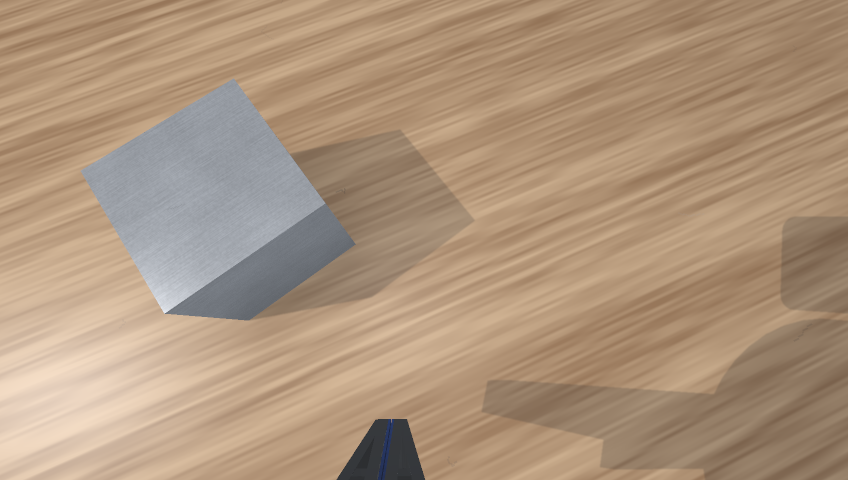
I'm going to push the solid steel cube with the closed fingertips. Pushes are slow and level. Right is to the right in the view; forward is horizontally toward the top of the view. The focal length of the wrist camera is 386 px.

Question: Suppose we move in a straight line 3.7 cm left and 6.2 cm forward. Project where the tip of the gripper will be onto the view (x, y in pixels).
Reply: (276, 222)

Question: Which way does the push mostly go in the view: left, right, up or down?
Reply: up

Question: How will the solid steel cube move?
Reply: It slides, and turns counterclockwise by about 15° (seen from above).
